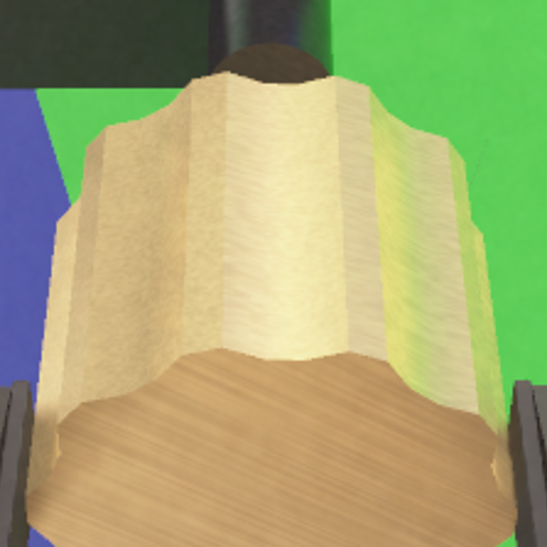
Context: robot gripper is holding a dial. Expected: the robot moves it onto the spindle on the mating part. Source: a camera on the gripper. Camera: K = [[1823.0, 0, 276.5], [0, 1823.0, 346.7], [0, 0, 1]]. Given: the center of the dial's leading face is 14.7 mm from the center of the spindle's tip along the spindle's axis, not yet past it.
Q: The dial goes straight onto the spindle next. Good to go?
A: Yes. It's lined up and straight, so push it straight on.
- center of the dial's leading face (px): (270, 240)
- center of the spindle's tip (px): (270, 95)
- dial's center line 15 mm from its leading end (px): (271, 418)
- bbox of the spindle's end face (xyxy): [206, 43, 334, 145]
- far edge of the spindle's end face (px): (270, 146)
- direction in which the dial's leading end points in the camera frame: [-0.01, -0.71, 0.70]
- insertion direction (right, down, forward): [0.00, -0.71, 0.70]
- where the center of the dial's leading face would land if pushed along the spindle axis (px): (270, 96)
